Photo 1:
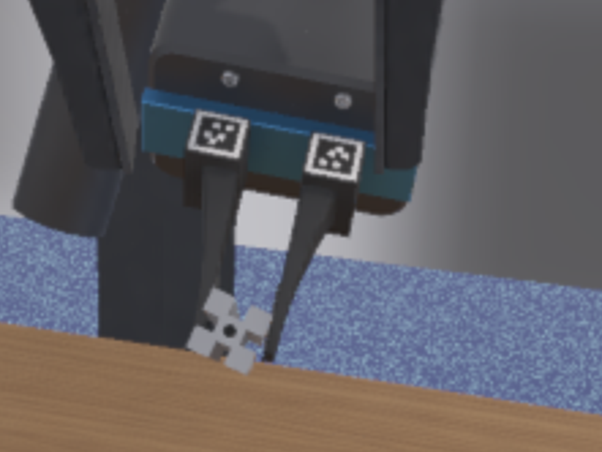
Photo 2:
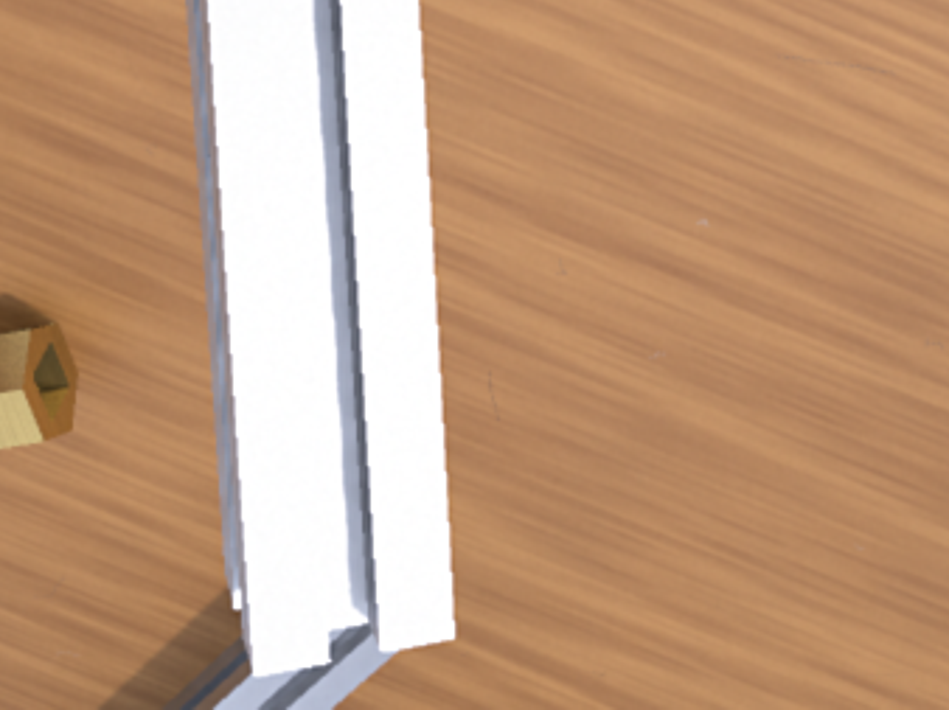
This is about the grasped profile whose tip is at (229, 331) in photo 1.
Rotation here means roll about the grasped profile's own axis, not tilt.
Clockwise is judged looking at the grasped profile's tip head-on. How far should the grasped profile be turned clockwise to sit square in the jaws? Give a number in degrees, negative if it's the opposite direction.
-13.9

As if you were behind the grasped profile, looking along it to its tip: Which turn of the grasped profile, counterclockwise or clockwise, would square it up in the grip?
Clockwise

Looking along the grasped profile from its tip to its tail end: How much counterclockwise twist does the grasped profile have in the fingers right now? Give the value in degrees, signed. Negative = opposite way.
-13.9

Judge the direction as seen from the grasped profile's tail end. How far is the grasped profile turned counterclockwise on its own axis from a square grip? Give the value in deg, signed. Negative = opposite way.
13.9
